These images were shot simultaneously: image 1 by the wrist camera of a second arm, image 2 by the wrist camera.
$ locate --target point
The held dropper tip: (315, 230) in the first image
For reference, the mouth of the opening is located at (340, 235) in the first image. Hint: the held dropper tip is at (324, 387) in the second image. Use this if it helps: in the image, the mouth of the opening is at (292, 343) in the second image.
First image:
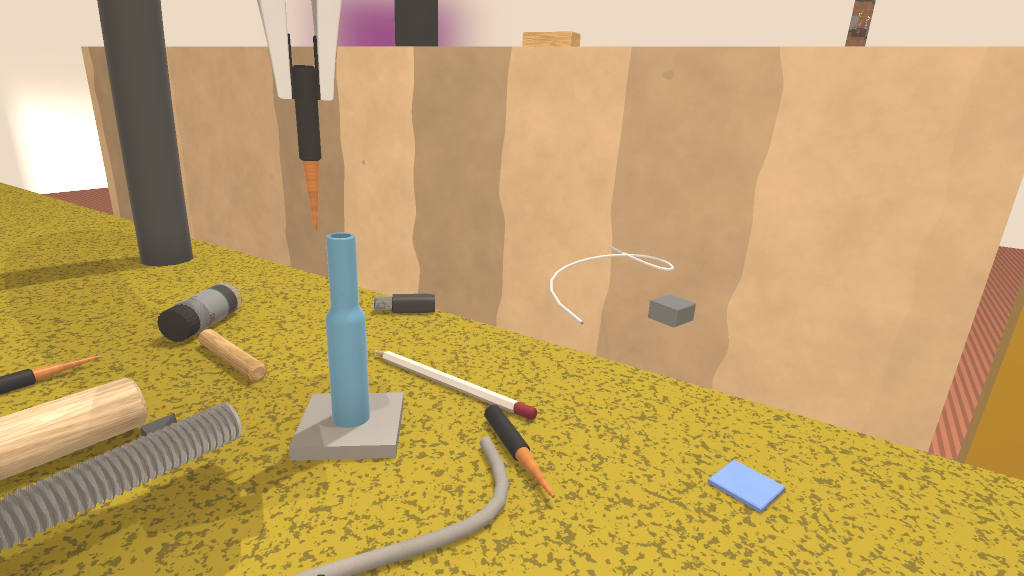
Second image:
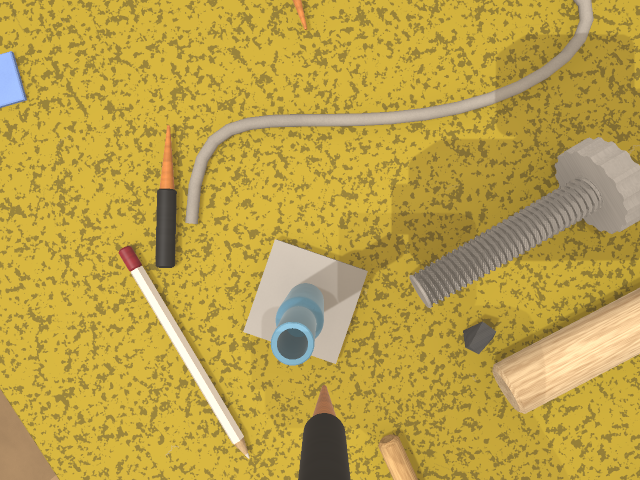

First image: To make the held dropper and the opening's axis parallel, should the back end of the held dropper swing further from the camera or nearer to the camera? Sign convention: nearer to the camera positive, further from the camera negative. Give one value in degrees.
0
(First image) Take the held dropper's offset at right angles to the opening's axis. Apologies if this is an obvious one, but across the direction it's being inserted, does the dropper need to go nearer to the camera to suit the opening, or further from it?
nearer
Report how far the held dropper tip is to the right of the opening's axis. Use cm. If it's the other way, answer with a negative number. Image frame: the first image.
-1.18
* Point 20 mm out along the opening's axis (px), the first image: (338, 195)
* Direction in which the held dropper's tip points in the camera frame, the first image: [-0.05, 0.94, 0.33]
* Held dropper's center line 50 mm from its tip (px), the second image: (324, 461)
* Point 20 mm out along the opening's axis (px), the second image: (287, 359)
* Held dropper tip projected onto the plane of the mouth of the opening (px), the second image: (324, 387)
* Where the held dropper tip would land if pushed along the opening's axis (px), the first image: (315, 230)
